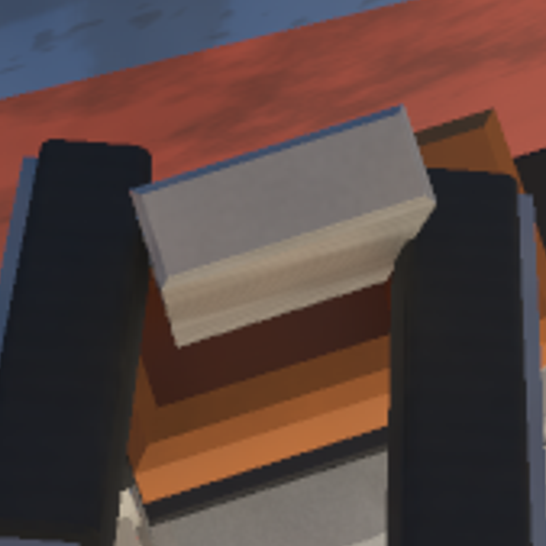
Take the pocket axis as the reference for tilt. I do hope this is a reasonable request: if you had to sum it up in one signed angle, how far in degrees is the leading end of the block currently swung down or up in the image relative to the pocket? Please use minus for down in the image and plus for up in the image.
+5°
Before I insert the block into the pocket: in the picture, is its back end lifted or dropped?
Dropped
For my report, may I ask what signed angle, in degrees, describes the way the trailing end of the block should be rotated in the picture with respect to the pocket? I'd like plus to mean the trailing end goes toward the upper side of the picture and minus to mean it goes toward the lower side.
+5°
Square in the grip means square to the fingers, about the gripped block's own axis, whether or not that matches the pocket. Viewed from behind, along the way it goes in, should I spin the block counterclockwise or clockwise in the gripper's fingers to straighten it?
clockwise
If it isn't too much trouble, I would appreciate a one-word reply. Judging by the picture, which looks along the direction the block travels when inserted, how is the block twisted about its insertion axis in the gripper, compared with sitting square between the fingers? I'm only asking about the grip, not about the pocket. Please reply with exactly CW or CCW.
CCW
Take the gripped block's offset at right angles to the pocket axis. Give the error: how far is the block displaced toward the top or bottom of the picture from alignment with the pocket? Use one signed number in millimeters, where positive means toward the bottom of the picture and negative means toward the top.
-0.7 mm
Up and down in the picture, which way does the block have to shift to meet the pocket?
Down
